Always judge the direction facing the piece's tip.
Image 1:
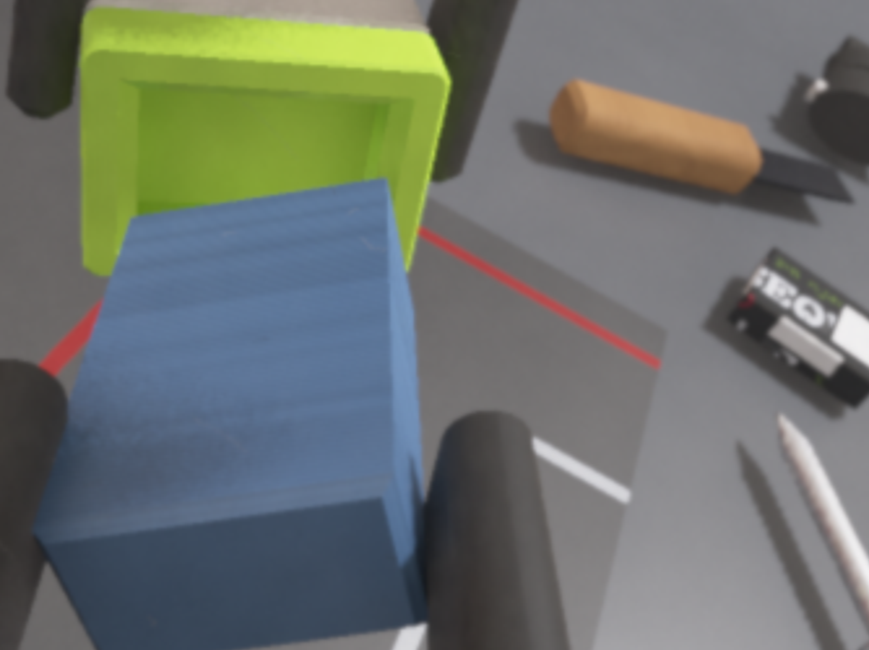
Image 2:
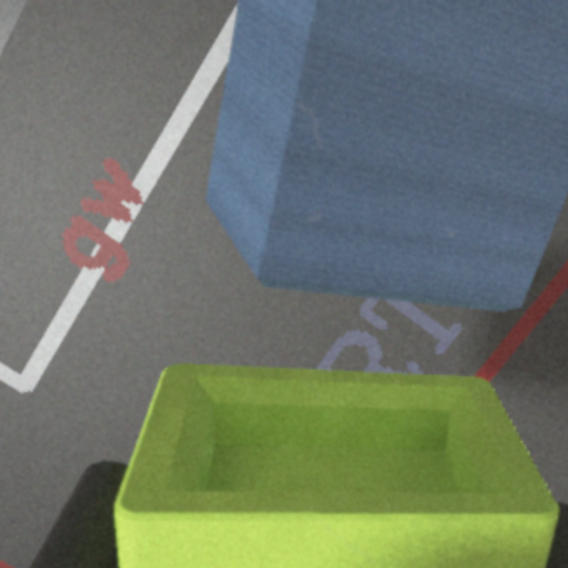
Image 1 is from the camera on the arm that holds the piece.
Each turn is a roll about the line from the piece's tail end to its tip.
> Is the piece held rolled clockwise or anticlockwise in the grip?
Clockwise
